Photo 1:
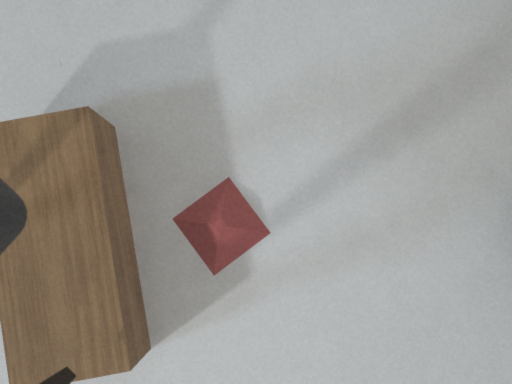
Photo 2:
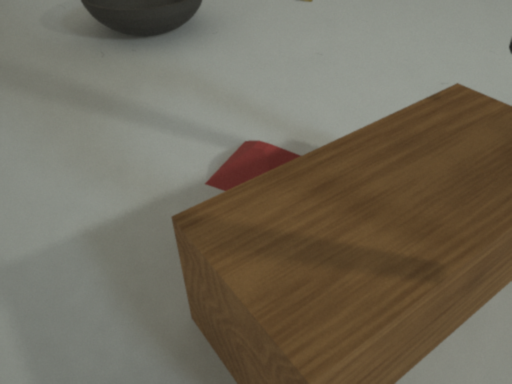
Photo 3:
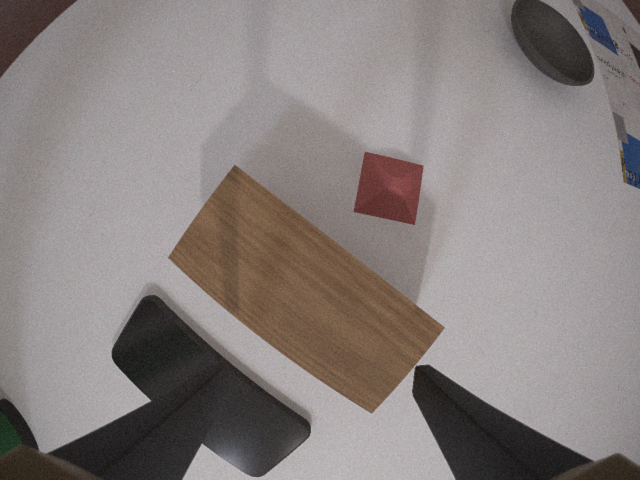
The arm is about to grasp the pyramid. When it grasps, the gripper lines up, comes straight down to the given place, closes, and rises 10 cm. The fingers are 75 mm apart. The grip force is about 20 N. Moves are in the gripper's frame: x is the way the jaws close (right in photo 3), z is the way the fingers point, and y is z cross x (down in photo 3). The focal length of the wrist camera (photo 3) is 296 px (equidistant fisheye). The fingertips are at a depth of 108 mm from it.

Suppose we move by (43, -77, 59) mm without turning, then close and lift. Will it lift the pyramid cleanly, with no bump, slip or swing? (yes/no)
no
